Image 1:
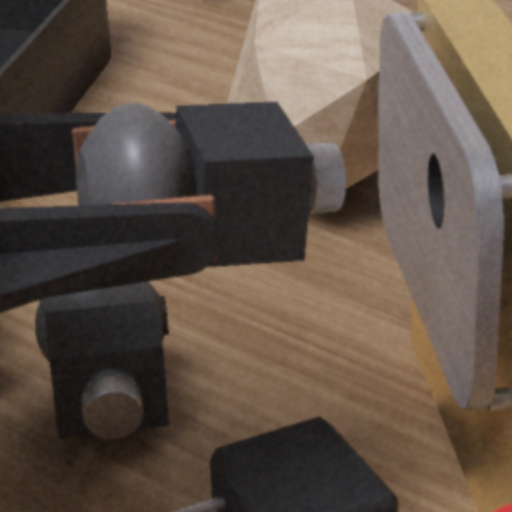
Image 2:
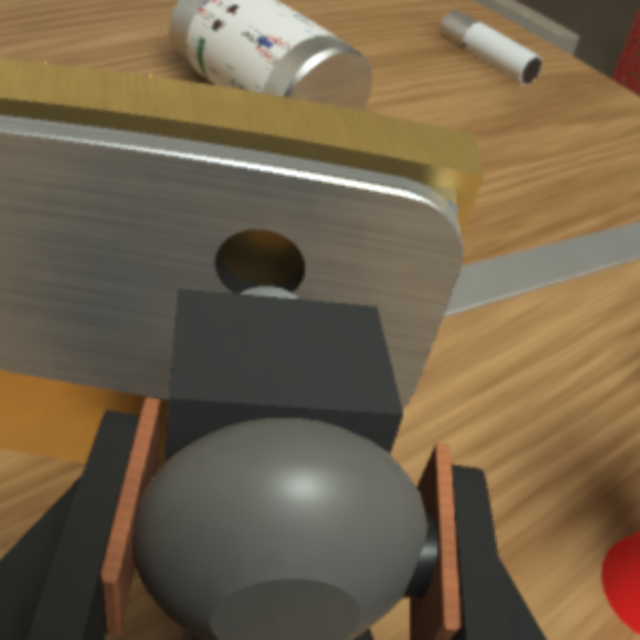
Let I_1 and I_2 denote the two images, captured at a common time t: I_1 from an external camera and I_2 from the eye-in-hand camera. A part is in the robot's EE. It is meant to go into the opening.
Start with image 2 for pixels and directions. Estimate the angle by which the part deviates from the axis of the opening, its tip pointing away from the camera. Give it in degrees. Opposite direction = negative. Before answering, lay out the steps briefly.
Tip at [264, 323]
50 mm back along its center line: [281, 567]
If it were straight, that would be at [227, 583]
The difference has a component of 19.3 px nearer to the camera
At about 4.04 px/mm, that's 19.3 / 4.04 = 4.8 mm
Its back end leans asin(4.8 / 50) = 6° that way, so its tip points further from the camera
So: 6

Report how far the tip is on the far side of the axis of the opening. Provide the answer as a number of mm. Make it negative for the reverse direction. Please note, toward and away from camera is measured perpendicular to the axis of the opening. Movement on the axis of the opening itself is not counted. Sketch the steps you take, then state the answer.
Image 2: tip at [264, 323], opening at [259, 266]
Image 1: tip at [335, 177], opening at [435, 190]
Let g be the gap along the axis, d the offset away from image 2's camera, and s the offset to the right in image 2
s ≈ 2.5 mm
In image 2 it looks 9.2 mm out along the axis: 0.61 g + 0.79 d - 0.01 s = 9.2
In image 1 it looks 22.4 mm out along the axis: 0.98 g + 0.1 d - 0.19 s = 22.4
Solving: g = 24.0 mm, d = -6.9 mm
So: -6.9

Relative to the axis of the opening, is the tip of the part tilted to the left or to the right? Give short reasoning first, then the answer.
Tip at [264, 323]
50 mm back along its center line: [281, 567]
If it were straight, that would be at [227, 583]
The difference has a component of 50.2 px to the right
At about 7.98 px/mm, that's 50.2 / 7.98 = 6.3 mm
Its back end leans asin(6.3 / 50) = 7° that way, so its tip points to the left
So: left
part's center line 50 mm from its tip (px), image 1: [118, 189]
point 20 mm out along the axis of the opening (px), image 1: [351, 198]
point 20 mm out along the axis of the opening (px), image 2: [248, 335]
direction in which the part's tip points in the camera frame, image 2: [-0.09, -0.64, 0.76]
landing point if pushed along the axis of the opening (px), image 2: [277, 239]
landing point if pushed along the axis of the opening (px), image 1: [438, 168]

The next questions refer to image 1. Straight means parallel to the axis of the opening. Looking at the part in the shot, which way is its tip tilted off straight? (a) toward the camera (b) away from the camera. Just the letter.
b

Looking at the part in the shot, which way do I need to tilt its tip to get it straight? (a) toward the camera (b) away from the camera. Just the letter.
a

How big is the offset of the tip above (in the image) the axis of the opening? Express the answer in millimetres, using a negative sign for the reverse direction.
5.2

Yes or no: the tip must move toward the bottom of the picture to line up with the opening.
yes
